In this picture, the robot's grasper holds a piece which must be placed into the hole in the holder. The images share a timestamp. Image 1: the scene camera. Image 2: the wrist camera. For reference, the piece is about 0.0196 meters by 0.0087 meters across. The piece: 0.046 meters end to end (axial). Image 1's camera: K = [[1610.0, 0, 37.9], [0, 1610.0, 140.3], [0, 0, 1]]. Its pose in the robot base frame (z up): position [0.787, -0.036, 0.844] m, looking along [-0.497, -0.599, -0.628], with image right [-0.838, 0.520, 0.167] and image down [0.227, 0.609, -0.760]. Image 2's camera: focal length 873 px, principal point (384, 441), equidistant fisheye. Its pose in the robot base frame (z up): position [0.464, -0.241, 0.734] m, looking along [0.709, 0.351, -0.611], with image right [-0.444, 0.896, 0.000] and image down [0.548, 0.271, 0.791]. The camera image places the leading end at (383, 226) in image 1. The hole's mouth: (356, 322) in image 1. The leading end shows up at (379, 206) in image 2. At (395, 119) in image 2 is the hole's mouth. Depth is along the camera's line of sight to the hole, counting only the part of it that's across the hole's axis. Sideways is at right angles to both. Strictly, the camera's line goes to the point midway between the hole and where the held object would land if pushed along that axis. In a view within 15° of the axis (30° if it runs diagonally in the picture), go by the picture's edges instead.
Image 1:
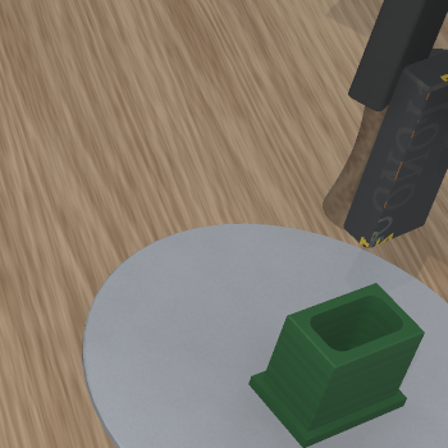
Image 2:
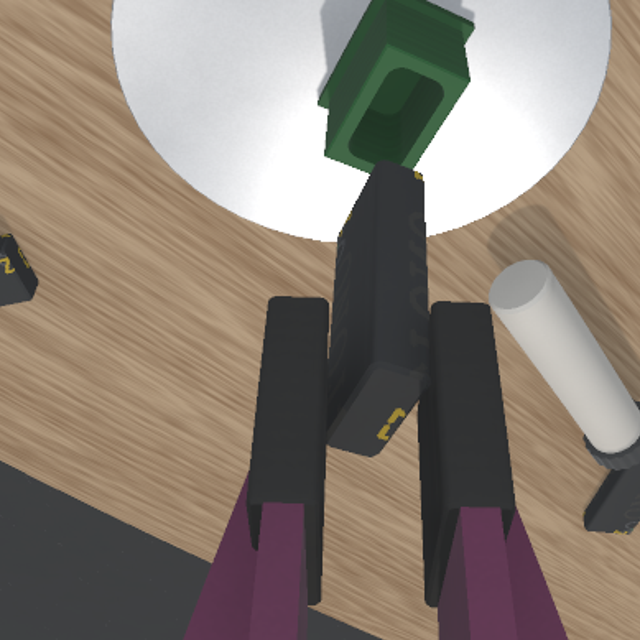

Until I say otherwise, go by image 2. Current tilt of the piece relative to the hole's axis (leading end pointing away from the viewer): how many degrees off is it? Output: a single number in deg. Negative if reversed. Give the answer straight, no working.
-1

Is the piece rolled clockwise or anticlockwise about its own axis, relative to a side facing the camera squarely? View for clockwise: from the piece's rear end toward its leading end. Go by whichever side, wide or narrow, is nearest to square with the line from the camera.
Clockwise

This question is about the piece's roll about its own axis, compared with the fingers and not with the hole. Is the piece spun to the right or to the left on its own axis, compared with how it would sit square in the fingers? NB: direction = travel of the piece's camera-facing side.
Right

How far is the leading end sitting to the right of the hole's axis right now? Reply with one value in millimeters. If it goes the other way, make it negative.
-2.9

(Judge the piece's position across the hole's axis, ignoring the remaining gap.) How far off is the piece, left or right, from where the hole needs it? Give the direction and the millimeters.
2.9 mm left

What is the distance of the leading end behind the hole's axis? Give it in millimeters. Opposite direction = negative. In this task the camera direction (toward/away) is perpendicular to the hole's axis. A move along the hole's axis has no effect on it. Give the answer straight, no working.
-0.4

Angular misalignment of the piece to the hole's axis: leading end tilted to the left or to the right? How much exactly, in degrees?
1° right

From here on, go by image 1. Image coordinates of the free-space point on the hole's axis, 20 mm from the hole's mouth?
(382, 262)

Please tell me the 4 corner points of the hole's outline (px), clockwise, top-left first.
(304, 319), (375, 292), (408, 326), (336, 354)

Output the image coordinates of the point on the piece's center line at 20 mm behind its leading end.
(409, 160)

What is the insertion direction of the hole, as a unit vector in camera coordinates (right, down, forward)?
[-0.17, 0.76, 0.63]

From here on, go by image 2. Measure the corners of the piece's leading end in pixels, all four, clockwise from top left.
(381, 159), (421, 174), (378, 249), (339, 237)

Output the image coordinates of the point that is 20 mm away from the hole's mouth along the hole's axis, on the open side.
(396, 177)

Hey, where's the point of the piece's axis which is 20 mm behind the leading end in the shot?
(377, 284)

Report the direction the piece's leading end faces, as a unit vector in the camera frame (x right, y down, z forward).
[0.01, -0.80, 0.60]

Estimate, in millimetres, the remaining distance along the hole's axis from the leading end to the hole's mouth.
29.3 mm

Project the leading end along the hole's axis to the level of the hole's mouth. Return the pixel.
(380, 118)

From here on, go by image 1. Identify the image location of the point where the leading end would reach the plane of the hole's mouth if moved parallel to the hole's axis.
(346, 316)
